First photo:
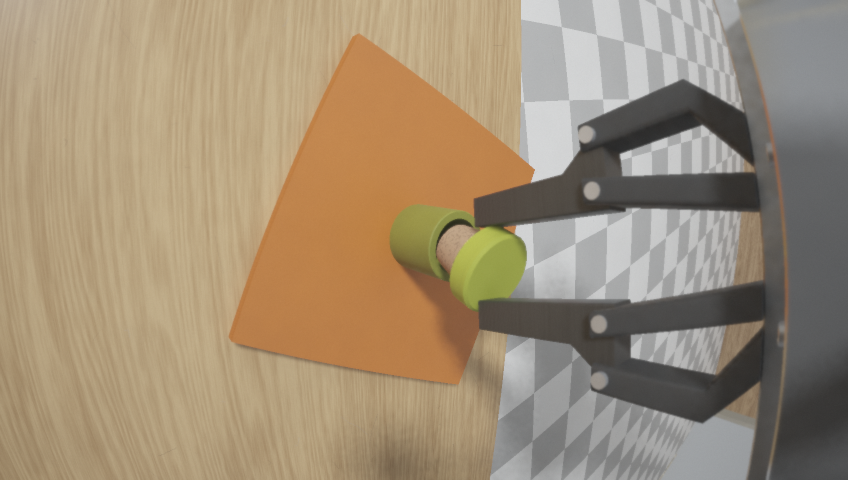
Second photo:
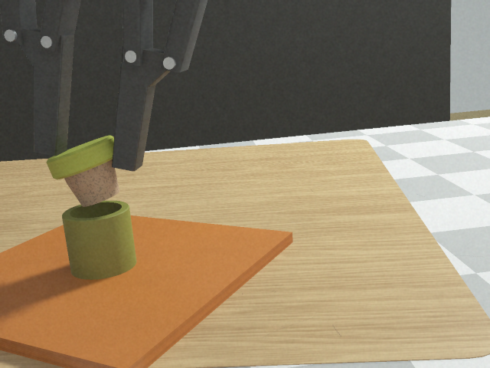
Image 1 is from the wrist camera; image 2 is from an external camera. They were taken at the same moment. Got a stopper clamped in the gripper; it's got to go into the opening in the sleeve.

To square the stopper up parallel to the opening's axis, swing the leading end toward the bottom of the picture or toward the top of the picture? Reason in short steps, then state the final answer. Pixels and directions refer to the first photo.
Leading end at (454, 245)
20 mm back along its center line: (491, 271)
If it were straight, that would be at (495, 255)
The difference has a component of 15.9 px toward the bottom of the picture
At about 3.0 px/mm, that's 15.9 / 3.0 = 5.3 mm
Its back end leans asin(5.3 / 20) = 15° that way, so its leading end points toward the top of the picture
=> Down

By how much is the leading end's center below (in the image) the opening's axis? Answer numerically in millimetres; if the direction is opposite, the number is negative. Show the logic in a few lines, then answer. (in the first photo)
Leading end at (454, 245), opening at (457, 246)
Gap along the axis ≈ 3.4 mm
Pushed straight in, it lands at (448, 244)
Its miss has a component of 0.4 px toward the top of the picture
Scale that way ≈ 2.67 px/mm
Offset = 0.4 / 2.67 = 0.1 mm
=> -0.1

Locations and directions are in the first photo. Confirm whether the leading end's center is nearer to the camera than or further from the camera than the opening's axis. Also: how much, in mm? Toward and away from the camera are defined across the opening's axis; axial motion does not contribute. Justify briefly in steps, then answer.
The first photo: leading end at (454, 245), opening at (457, 246)
The second photo: leading end at (101, 198), opening at (95, 209)
Let g be the gap along the axis, d the offset away from the first photo's camera, and s the offset downward in the first photo
s ≈ -0.1 mm
In the first photo it looks -1.0 mm out along the axis: 0.7 g + 0.71 d = -1.0
In the second photo it looks 4.3 mm out along the axis: 0.96 g - 0.22 d + 0.16 s = 4.3
Solving: g = 3.4 mm, d = -4.8 mm
=> 4.8 mm nearer
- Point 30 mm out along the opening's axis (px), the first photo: (519, 261)
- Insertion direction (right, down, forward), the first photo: [-0.63, -0.16, 0.76]
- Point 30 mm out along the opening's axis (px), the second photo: (85, 139)
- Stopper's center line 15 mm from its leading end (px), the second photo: (87, 165)
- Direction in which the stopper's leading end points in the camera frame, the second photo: [0.34, 0.92, 0.20]
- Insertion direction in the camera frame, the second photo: [0.08, 0.96, 0.26]
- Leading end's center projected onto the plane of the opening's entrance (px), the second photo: (102, 206)

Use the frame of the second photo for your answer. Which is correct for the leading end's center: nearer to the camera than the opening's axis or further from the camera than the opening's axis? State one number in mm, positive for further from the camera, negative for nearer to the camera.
3.8

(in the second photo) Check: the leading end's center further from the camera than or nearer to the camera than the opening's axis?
Further
